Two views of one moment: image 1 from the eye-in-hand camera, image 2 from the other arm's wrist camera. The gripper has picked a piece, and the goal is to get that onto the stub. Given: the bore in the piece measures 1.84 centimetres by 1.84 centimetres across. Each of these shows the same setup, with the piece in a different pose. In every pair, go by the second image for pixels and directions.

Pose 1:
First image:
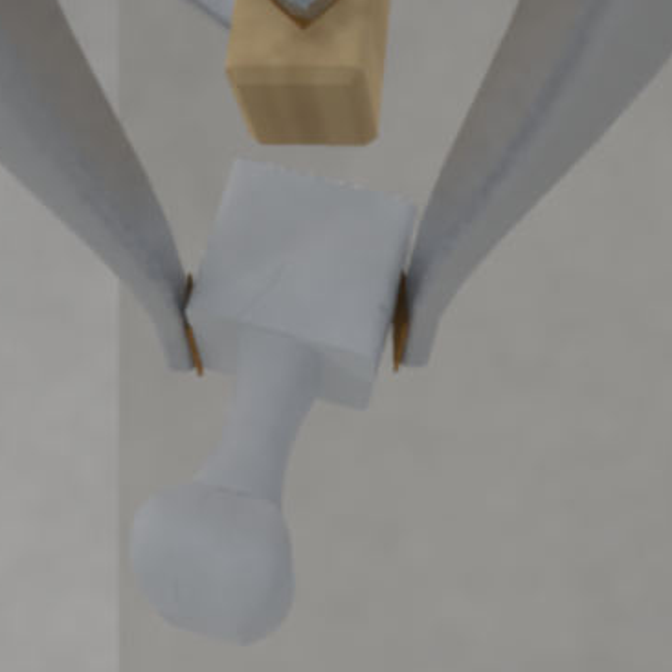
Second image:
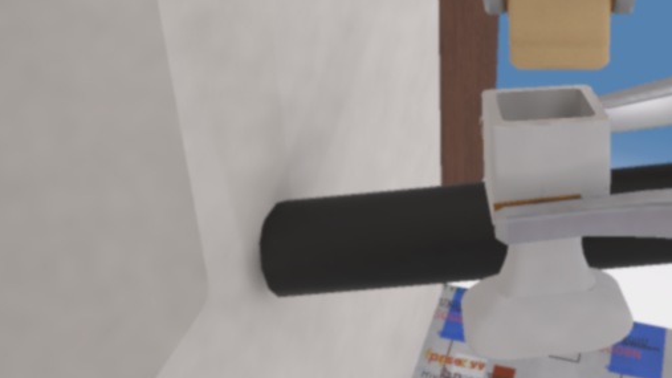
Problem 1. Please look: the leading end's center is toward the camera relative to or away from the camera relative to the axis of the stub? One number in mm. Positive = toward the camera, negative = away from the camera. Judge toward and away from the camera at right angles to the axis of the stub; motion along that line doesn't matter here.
-3.9

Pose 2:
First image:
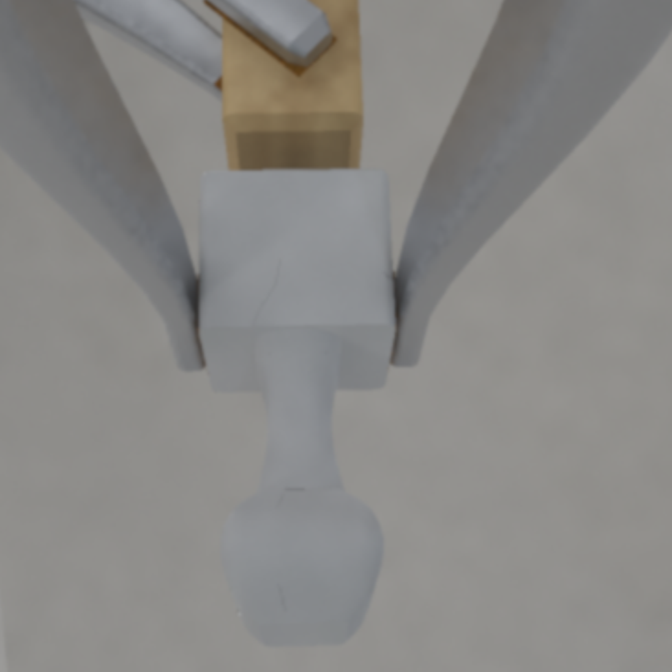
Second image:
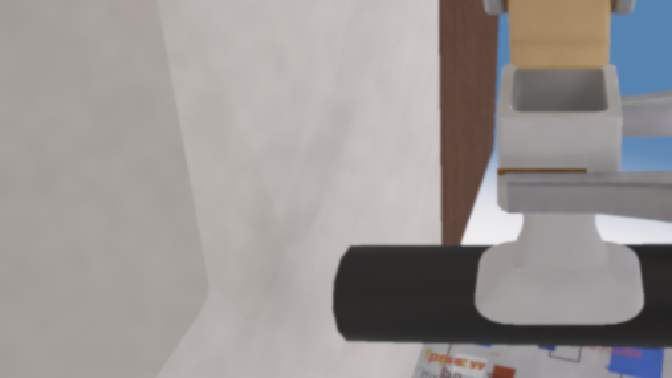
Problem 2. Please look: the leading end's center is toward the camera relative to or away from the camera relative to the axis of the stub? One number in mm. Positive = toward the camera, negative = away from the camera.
0.0

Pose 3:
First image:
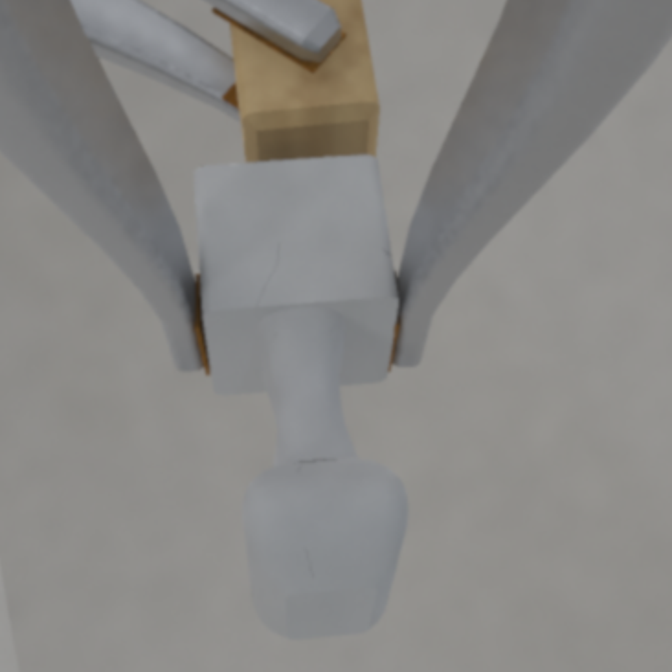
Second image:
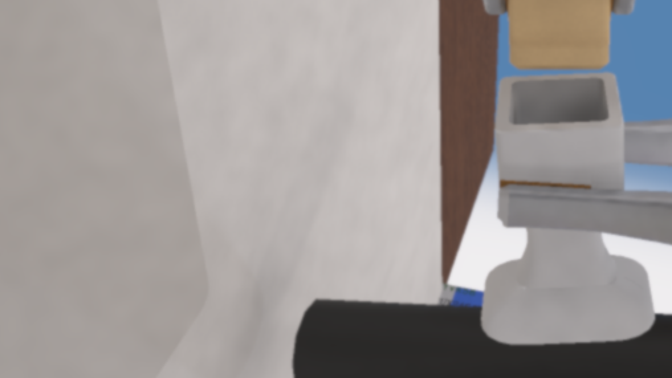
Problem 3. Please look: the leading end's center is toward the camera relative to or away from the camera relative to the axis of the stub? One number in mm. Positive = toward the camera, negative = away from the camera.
4.5

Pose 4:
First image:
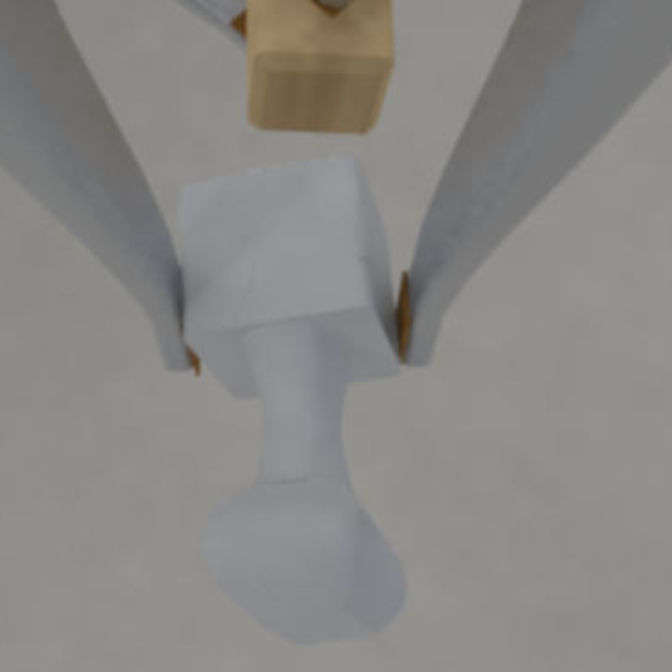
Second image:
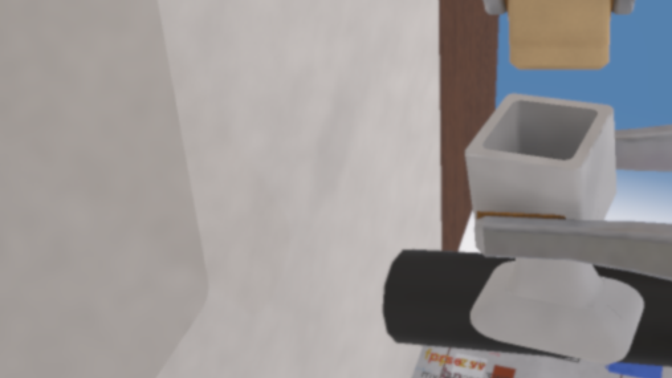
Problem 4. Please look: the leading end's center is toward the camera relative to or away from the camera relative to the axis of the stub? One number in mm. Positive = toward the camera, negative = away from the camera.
4.0
